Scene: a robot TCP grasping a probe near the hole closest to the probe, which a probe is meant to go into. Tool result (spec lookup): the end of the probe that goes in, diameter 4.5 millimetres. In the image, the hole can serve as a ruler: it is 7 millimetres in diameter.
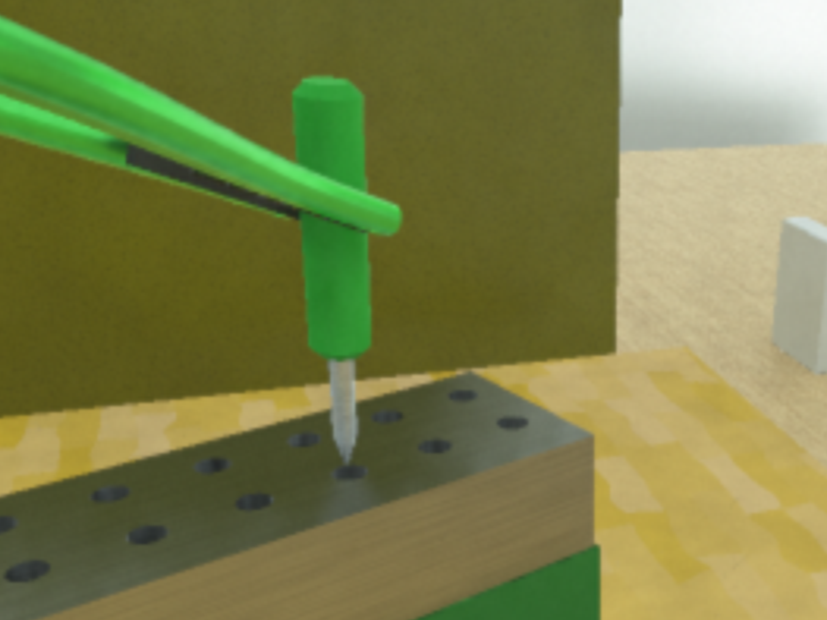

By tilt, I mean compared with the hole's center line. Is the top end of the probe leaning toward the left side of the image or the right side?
Right side

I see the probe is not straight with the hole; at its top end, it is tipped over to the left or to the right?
It is tipped to the right.

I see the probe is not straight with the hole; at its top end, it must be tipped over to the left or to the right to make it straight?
It must be tipped to the left.

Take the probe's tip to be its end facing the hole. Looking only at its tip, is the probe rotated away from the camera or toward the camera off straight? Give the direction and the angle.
Away from the camera, 3°
